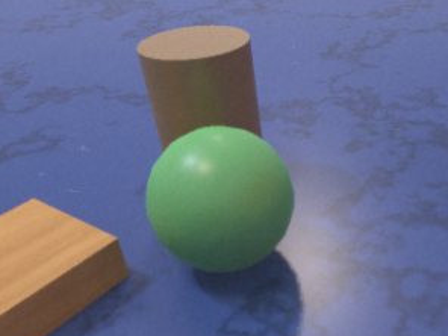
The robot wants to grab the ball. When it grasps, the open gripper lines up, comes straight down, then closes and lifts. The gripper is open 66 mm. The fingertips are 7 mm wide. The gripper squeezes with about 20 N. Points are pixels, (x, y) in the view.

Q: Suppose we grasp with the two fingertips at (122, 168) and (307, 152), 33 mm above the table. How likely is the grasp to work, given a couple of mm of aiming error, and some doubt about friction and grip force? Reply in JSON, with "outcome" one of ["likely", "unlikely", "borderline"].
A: {"outcome": "borderline"}
